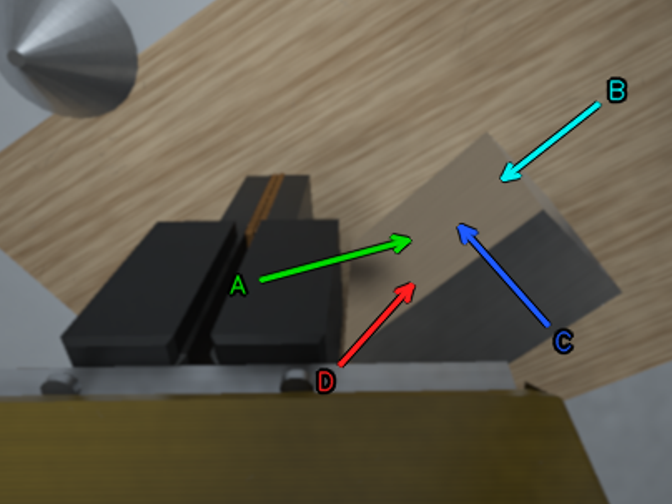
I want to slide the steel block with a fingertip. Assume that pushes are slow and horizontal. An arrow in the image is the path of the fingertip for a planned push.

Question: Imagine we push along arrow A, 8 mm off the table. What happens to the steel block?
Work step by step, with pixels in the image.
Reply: The push goes from [261, 279] to [407, 240].
In the image, it goes mostly right.
The center of mass is at [459, 263]. Projected to the push's height, it's at [448, 229].
The push's line passes through the center of mass.
Pushing right, through the center of mass, slides it with almost no turn.
Answer: It slides along with almost no turn.
